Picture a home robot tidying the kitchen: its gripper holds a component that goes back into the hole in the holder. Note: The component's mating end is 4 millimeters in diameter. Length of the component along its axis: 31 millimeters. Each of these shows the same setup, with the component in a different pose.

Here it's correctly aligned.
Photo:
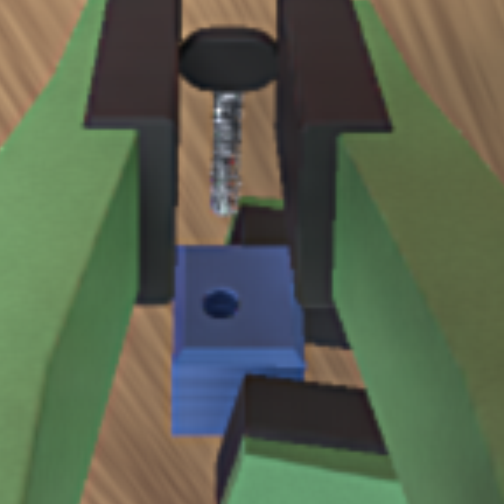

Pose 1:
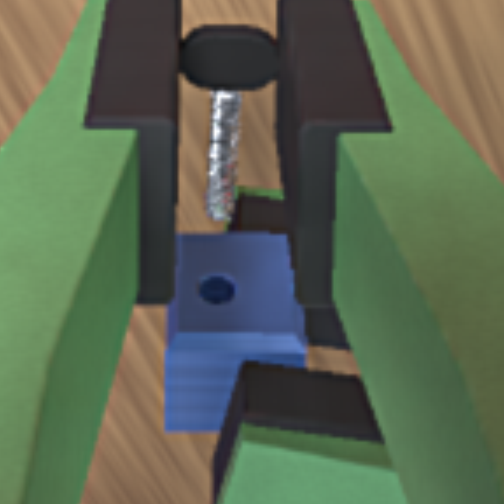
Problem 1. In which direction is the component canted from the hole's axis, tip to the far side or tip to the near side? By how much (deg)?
Far side, 1 degree
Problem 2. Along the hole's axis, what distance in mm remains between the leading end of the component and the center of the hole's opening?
9.9 mm

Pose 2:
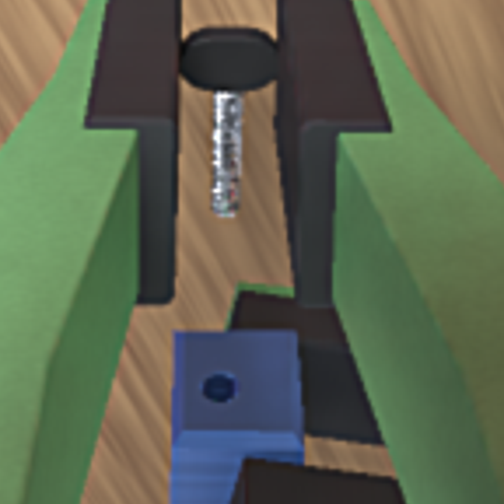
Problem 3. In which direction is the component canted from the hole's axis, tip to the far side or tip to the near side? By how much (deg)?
Far side, 5 degrees
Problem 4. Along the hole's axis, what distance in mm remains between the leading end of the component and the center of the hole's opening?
30.1 mm

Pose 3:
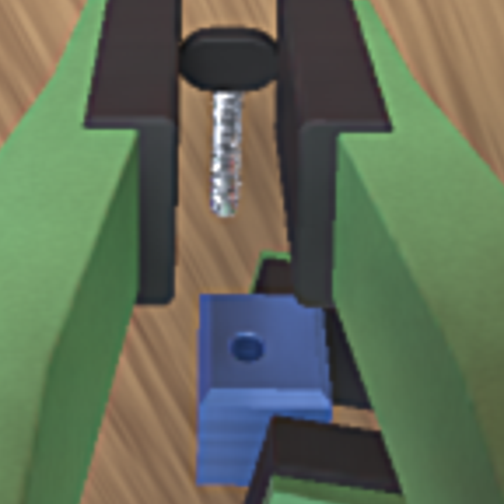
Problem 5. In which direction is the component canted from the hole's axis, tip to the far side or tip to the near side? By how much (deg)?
Far side, 6 degrees
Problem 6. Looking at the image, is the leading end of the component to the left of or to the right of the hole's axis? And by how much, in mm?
Left, 4.1 mm
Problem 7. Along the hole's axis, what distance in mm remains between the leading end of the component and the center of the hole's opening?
26.3 mm

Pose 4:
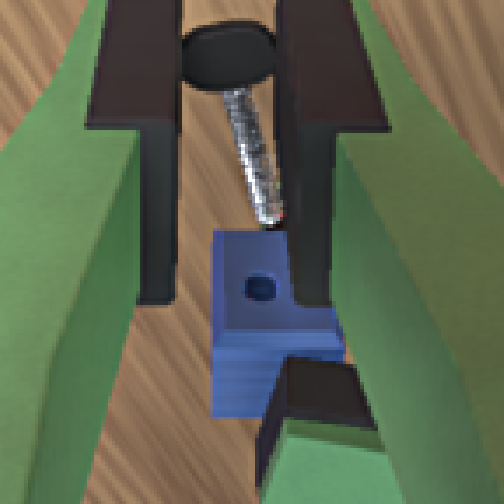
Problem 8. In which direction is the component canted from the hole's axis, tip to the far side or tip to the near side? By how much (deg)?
Near side, 5 degrees
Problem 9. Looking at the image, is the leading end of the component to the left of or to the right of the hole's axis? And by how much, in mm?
Right, 0.7 mm
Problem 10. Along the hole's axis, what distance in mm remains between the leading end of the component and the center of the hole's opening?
20.1 mm

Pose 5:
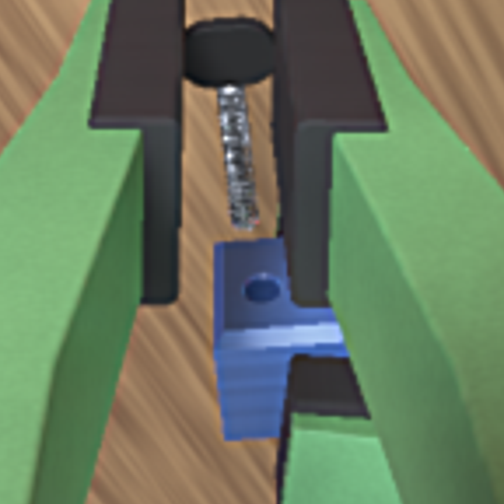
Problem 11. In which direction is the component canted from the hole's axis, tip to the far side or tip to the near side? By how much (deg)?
0 degrees
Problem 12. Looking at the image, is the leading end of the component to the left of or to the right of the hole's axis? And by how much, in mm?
Left, 1.4 mm
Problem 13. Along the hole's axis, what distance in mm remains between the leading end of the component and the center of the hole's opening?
10.7 mm

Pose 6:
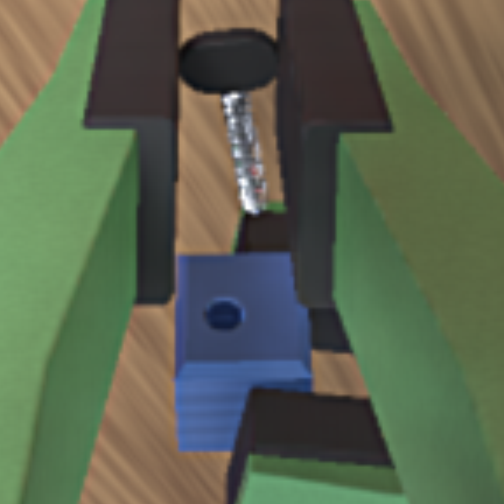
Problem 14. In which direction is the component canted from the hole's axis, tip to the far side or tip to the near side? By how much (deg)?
Far side, 1 degree
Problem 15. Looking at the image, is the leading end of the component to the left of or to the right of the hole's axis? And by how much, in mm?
Right, 4.6 mm
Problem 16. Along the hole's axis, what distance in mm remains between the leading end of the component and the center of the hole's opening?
14.7 mm
